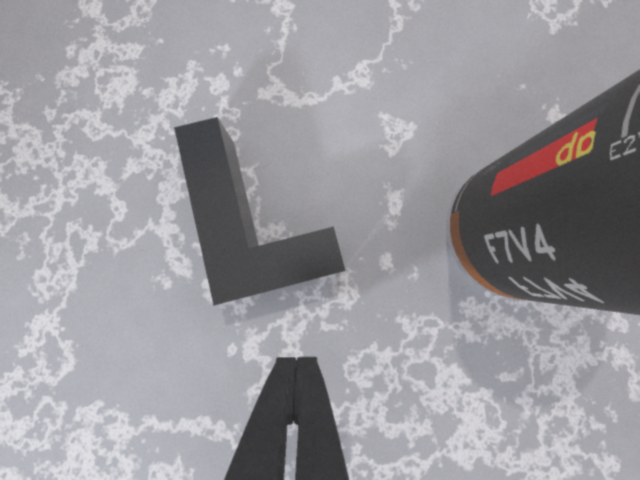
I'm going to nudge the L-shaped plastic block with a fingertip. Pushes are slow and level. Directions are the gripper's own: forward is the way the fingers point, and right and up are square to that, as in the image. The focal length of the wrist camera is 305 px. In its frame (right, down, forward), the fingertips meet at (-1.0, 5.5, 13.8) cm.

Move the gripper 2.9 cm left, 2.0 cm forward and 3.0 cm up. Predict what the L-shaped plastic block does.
It slides, and turns clockwise by about 10° (seen from above).
